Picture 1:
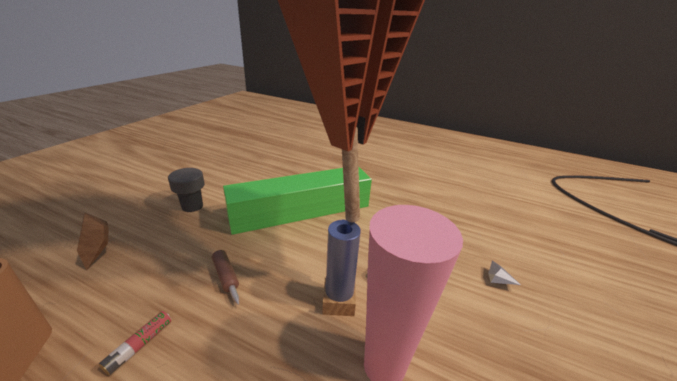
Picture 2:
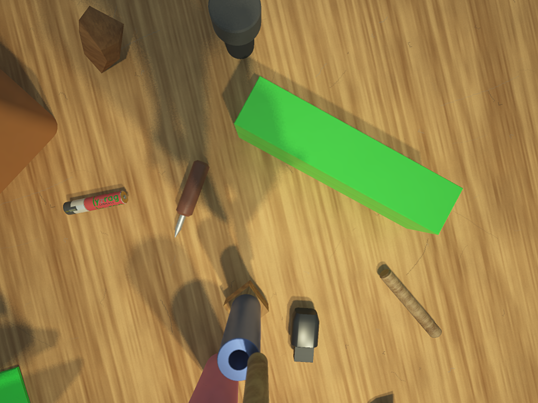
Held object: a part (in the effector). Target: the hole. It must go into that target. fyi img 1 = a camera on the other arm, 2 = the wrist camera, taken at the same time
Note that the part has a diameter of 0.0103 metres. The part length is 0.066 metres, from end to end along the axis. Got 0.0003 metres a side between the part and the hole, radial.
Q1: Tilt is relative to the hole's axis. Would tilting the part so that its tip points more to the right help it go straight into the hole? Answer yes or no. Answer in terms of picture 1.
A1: no
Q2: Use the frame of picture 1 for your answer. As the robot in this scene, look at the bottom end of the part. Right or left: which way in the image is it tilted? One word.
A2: right
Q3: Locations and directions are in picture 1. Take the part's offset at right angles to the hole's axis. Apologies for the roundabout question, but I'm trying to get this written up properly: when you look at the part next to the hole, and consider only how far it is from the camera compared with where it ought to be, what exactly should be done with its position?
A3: Move it closer to the camera
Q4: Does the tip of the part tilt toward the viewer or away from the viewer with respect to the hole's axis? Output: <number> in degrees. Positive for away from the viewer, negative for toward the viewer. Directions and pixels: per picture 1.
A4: -4
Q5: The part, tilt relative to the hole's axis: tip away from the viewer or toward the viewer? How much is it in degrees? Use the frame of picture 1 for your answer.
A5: 4° toward
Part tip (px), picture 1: (352, 219)
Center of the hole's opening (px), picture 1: (344, 229)
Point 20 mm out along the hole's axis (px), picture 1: (346, 204)
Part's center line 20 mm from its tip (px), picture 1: (351, 194)
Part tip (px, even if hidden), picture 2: (257, 361)
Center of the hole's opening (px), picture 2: (238, 360)
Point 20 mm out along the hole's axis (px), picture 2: (234, 389)
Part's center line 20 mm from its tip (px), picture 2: (256, 385)
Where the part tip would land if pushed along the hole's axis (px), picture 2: (257, 358)
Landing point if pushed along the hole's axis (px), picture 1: (352, 222)
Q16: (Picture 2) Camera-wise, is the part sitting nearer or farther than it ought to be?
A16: nearer
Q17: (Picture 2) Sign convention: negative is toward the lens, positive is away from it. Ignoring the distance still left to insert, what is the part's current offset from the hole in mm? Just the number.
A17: -1.2
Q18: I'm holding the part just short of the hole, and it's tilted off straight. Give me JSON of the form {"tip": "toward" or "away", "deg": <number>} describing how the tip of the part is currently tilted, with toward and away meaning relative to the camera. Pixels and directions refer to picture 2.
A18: {"tip": "away", "deg": 8}
